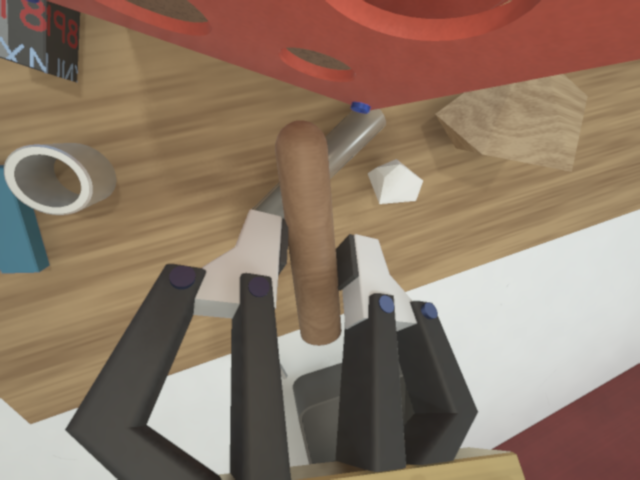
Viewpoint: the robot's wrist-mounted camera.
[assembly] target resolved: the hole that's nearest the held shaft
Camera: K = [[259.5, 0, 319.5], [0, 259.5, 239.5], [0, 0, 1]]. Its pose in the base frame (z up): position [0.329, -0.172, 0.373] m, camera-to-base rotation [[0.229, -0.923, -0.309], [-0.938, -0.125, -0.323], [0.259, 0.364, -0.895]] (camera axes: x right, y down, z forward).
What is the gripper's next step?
Swing the held shaft's back end 19 deg left, pivoting on its leading end. Shift the held shaft 1.8 mm right and 7.1 mm to the near side. Then guide it straight in.

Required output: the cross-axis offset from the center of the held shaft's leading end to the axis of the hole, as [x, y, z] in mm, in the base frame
[0.0, -0.5, 7.3]

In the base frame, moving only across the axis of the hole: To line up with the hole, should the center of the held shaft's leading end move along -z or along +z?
+z

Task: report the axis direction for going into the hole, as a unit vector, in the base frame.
[1.00, -0.01, 0.00]

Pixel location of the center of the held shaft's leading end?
(298, 121)

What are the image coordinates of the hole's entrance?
(317, 66)

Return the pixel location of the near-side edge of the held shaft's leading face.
(298, 120)

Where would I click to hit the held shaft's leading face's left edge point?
(293, 121)

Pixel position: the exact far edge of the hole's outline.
(315, 76)

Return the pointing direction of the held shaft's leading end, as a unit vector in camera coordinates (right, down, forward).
[-0.09, -0.95, -0.31]

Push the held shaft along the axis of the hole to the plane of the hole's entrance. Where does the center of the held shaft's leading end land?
(308, 73)

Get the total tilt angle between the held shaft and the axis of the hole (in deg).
19 deg
